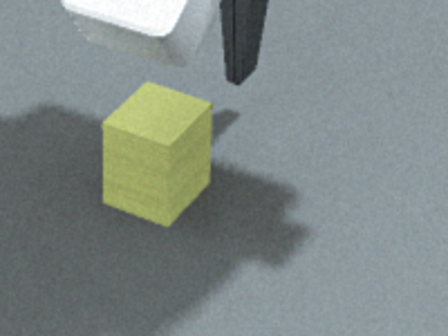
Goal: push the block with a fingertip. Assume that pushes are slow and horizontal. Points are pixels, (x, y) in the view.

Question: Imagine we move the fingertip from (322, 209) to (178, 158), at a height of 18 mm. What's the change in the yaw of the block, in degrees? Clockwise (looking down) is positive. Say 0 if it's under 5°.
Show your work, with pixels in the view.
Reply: In the view, it goes mostly left.
The center of mass is at (157, 153).
The push's line passes through the center of mass.
Pushing left, through the center of mass, slides it with almost no turn.
Answer: 0
